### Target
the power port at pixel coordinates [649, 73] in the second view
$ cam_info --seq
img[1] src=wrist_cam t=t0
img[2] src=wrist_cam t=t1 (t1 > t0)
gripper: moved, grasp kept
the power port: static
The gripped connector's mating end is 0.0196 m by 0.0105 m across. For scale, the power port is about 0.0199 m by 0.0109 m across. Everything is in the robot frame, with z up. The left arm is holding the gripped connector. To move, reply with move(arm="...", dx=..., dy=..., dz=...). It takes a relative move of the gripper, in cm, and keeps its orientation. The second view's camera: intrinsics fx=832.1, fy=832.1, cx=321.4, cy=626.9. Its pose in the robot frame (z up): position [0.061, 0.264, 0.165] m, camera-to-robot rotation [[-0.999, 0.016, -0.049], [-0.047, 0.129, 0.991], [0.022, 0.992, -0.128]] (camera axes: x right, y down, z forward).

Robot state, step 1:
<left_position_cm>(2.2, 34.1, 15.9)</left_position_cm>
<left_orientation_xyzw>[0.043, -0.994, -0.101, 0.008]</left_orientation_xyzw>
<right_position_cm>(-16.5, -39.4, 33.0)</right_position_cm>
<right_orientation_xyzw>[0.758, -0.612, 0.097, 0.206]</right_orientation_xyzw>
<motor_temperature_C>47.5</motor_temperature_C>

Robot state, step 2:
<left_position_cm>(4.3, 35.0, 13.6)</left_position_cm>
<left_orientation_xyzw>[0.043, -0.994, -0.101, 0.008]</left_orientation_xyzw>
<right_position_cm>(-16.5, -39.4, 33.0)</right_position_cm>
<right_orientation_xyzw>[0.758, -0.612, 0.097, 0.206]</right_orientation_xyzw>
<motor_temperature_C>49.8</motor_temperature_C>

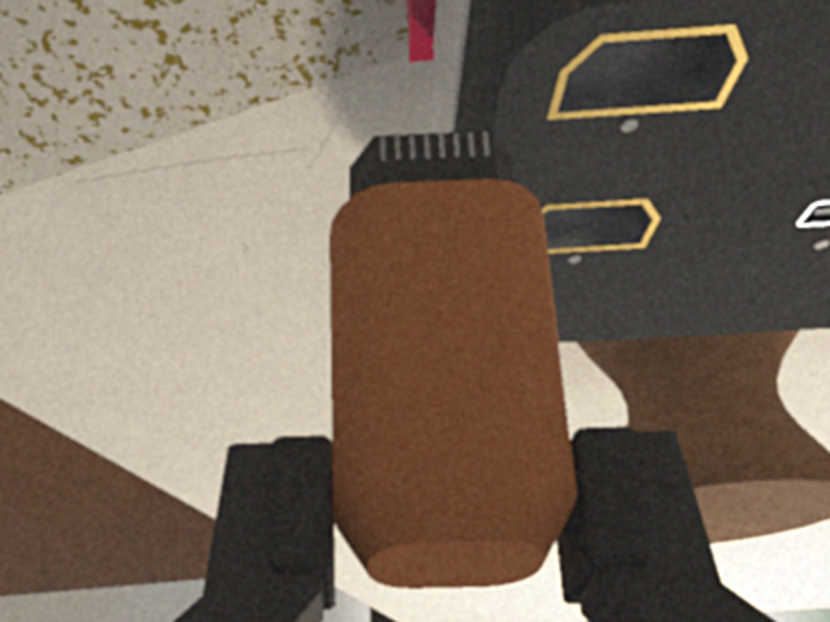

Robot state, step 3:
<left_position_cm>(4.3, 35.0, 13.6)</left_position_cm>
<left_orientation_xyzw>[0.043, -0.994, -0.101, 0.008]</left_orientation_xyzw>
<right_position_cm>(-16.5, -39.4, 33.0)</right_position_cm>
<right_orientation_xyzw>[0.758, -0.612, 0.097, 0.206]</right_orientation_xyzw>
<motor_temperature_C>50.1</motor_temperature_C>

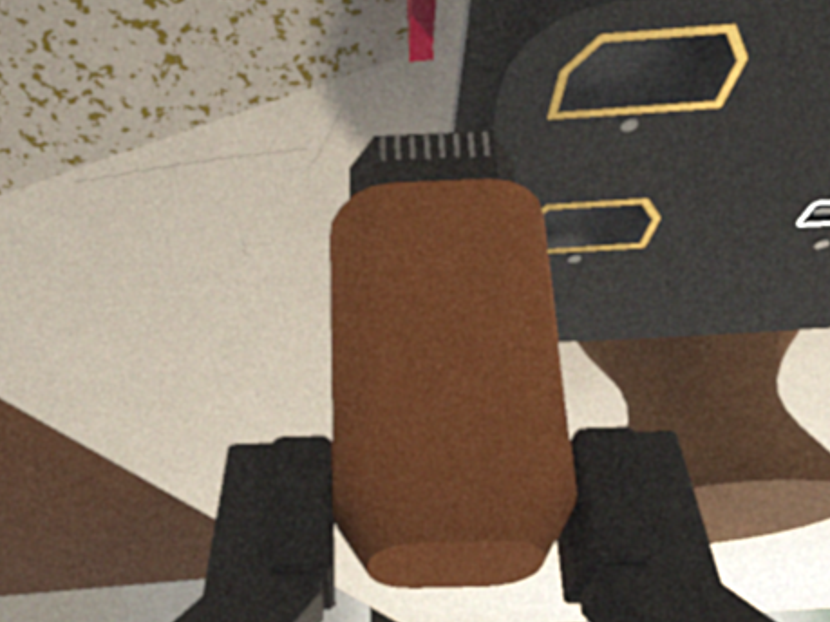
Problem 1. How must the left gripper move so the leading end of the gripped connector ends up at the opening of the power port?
move(arm="left", dx=-2.7, dy=-0.3, dz=-1.1)
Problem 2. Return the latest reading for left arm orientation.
[0.043, -0.994, -0.101, 0.008]
